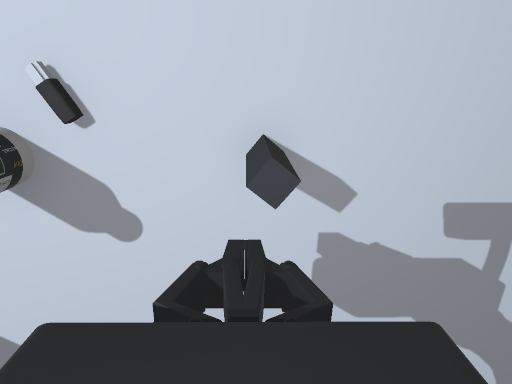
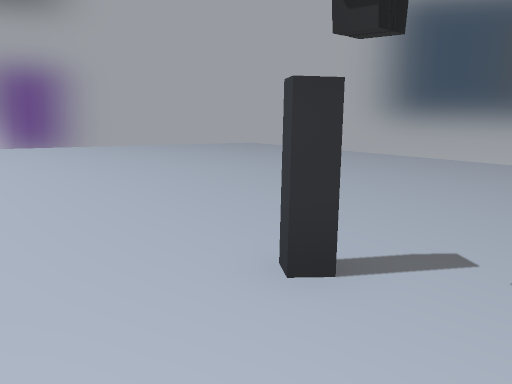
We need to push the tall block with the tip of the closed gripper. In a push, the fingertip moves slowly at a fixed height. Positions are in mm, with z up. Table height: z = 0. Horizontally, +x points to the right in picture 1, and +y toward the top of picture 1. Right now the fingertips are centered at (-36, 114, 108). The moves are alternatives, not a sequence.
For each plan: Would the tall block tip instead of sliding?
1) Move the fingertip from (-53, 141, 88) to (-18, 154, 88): Yes.
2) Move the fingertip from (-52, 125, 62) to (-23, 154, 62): Yes.
